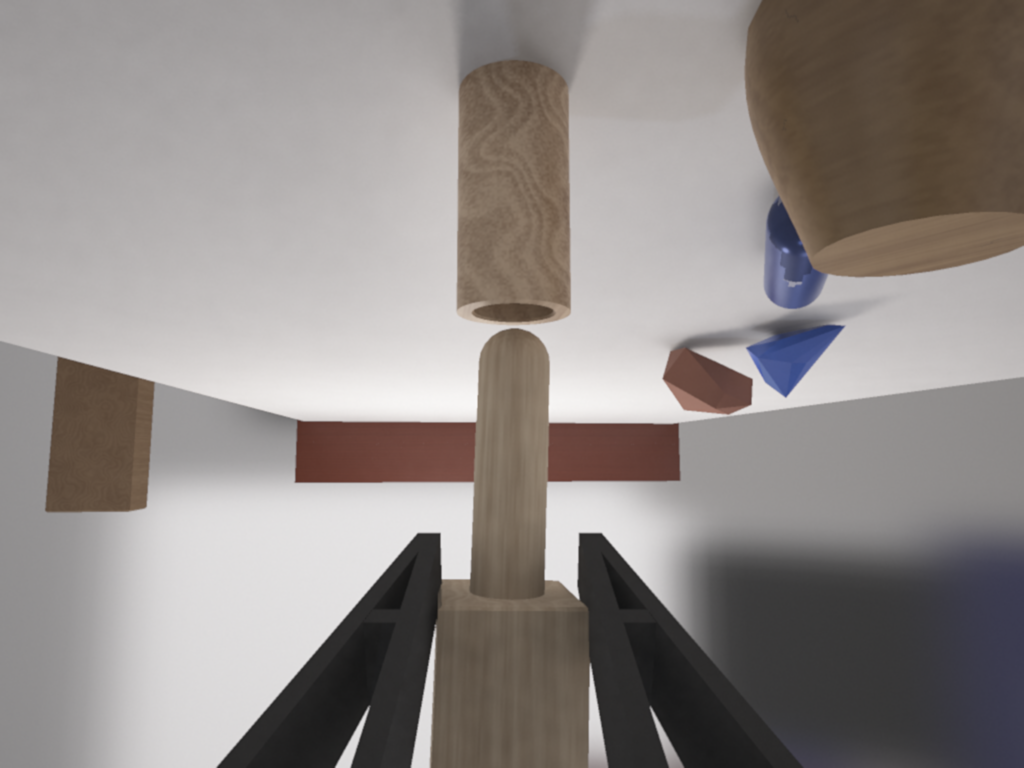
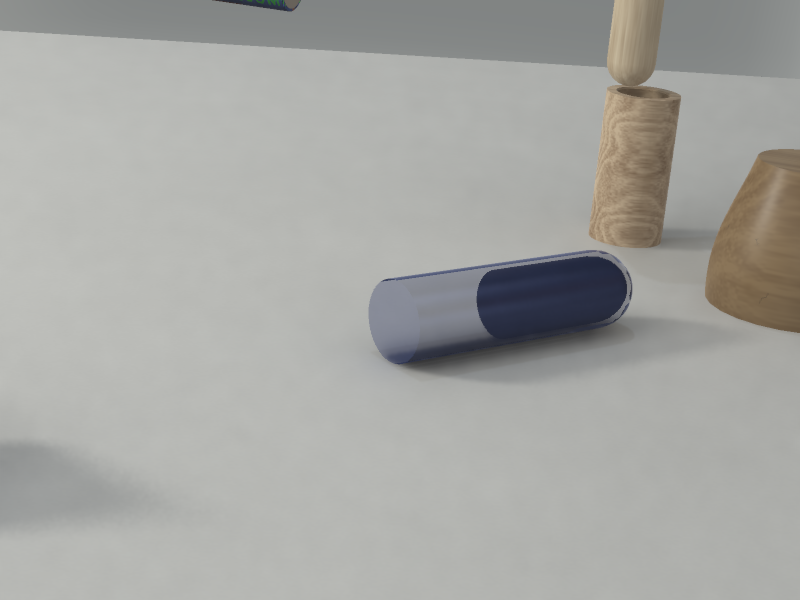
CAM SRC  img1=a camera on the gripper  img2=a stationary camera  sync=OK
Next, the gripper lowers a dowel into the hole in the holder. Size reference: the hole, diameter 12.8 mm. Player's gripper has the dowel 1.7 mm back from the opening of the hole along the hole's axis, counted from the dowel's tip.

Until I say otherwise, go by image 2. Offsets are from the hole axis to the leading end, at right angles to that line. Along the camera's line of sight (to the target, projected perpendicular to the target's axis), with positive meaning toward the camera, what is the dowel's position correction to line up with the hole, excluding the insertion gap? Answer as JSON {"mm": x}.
{"mm": -2}
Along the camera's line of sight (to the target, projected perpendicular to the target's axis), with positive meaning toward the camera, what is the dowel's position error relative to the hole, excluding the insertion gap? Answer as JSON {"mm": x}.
{"mm": 2}
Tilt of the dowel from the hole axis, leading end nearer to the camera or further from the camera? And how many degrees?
nearer, 2°
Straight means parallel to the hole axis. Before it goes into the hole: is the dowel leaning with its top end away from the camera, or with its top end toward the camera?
away
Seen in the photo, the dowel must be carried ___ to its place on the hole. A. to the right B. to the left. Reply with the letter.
A
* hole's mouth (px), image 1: (513, 313)
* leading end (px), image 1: (515, 329)
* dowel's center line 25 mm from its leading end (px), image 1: (510, 479)
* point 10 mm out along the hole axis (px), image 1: (513, 375)
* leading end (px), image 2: (628, 85)
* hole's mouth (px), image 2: (643, 92)
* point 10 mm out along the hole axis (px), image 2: (649, 52)
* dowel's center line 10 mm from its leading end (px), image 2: (633, 44)
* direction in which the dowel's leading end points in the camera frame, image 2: [-0.09, 0.95, 0.28]
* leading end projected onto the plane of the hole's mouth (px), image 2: (627, 92)
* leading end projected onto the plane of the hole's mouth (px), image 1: (515, 319)
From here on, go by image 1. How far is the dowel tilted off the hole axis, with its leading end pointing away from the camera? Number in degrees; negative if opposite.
1
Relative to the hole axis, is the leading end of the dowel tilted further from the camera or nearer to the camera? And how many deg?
further, 1°
